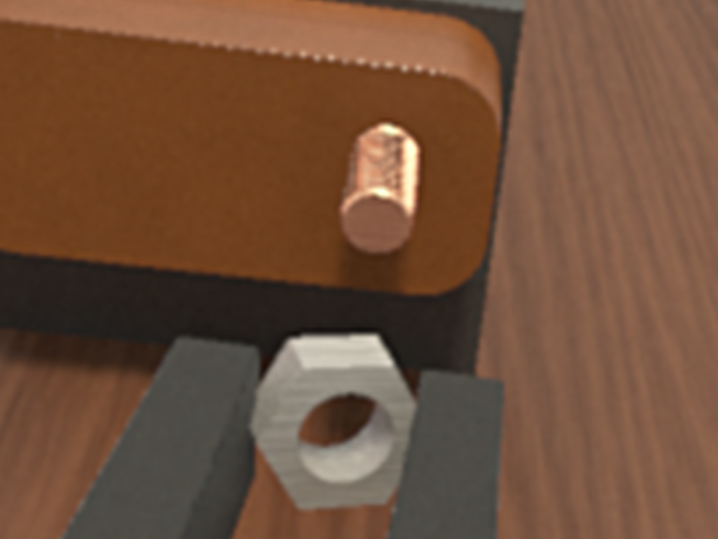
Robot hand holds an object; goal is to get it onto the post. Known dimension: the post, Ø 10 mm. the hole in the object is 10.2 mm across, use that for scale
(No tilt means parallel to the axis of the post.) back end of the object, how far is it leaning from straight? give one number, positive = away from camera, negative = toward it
-11°

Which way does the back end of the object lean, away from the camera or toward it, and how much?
Toward the camera, 11 degrees.

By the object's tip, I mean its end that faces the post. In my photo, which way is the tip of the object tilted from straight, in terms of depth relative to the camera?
Away from the camera

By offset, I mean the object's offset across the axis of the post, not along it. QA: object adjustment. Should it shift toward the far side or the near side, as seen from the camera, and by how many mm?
Far side, 1.2 mm

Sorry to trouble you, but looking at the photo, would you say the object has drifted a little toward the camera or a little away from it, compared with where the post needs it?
toward

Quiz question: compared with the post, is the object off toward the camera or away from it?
Toward it

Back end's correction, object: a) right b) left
b

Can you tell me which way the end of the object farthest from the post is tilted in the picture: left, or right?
Right

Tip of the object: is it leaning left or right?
Left.

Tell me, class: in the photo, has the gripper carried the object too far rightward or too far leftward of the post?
It has carried it too far leftward.

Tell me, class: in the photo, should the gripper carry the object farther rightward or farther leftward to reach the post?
It should carry it farther rightward.
